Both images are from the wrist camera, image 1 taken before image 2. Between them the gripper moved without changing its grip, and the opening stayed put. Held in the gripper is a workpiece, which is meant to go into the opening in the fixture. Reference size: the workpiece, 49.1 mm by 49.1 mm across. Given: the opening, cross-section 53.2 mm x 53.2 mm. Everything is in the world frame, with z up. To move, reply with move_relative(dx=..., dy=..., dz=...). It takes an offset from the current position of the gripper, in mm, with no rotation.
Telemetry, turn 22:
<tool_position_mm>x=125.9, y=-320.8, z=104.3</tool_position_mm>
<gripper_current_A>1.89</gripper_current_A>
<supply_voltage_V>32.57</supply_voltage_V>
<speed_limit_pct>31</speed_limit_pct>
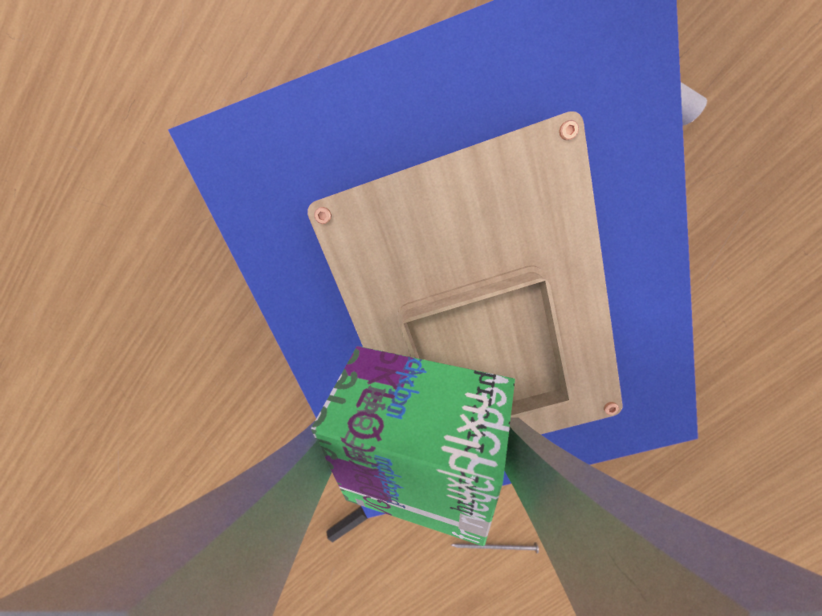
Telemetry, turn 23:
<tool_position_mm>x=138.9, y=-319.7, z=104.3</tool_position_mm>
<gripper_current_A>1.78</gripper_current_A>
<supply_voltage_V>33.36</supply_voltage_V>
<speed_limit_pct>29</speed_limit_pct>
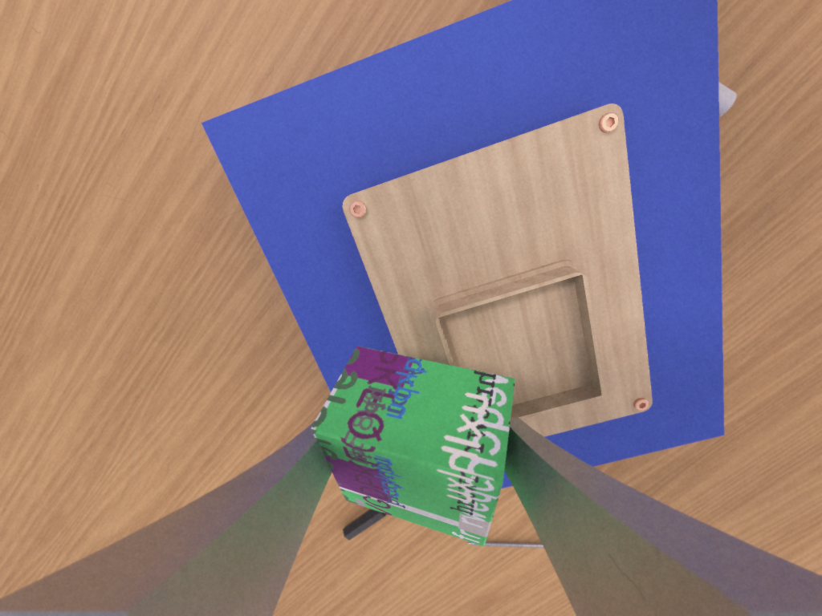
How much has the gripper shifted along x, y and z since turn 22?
x=13.0, y=1.1, z=0.0
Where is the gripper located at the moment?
x=138.9, y=-319.7, z=104.3
